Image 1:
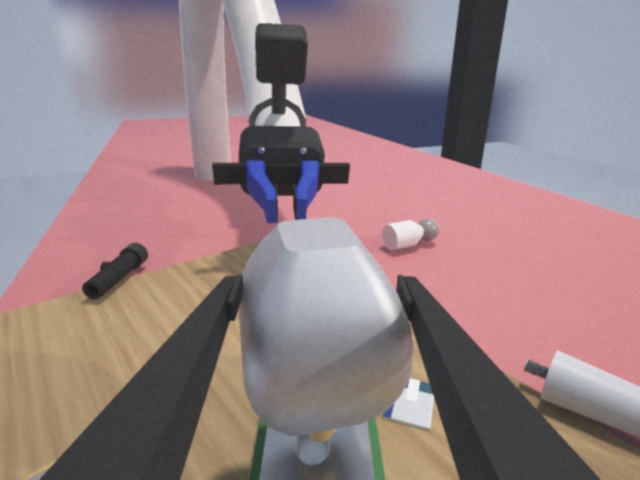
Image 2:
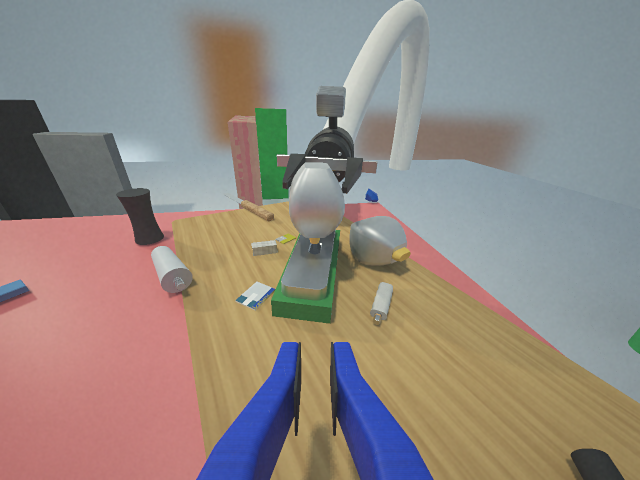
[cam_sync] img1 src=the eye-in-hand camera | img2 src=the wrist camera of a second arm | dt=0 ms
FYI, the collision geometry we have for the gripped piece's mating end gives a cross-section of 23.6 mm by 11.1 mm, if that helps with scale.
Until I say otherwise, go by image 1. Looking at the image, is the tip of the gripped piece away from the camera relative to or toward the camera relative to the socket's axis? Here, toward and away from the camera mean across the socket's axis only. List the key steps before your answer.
Image 1: lower end at (317, 420), socket at (312, 435)
Image 2: lower end at (314, 239), socket at (315, 247)
Let g be the gap along the axis, d the offset away from image 1's camera, and s the offset to the right in image 1
s ≈ 1.8 mm
In image 1 it looks 5.1 mm out along the axis: 0.65 g + 0.76 d - 0.01 s = 5.1
In image 2 it looks 8.9 mm out along the axis: 0.85 g - 0.52 d + 0.06 s = 8.9
Solving: g = 9.5 mm, d = -1.4 mm
Answer: toward
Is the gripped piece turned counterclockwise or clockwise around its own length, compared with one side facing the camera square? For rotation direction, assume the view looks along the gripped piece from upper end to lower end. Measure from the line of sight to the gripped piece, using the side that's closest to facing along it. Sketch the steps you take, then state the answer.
Across its lower end, its midline runs from (305, 422) to (328, 418)
Square to the camera, that would run from (305, 420) to (329, 420)
So it's rolled about 12° counterclockwise
Answer: counterclockwise
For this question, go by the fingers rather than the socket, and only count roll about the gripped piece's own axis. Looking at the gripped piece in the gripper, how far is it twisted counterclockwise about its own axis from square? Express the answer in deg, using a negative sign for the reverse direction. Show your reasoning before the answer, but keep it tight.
Across its lower end, its midline runs from (305, 422) to (328, 418)
Square in the fingers, that would run from (305, 420) to (329, 420)
So it's rolled about 12° counterclockwise
Answer: +12
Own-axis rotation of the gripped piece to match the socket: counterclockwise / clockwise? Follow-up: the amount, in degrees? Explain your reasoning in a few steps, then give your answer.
Across its lower end, its midline runs from (305, 422) to (328, 418)
Matched to the socket, that would run from (305, 420) to (329, 420)
So it's rolled about 12° counterclockwise
Answer: clockwise, 12°
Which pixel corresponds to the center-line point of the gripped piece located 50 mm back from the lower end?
(317, 310)
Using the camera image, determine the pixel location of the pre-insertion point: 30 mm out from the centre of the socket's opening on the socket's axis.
(312, 376)
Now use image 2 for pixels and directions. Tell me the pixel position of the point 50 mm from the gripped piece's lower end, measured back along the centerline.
(315, 194)
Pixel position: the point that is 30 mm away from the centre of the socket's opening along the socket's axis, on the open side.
(316, 223)
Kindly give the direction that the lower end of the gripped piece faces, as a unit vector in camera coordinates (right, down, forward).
[-0.04, 0.87, 0.49]
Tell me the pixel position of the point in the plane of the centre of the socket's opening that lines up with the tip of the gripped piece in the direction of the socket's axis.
(313, 247)
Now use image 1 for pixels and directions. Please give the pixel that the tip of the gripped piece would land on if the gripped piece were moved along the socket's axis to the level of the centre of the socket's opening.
(317, 438)
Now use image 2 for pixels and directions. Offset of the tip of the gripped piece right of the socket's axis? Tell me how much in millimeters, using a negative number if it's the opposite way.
-1.6
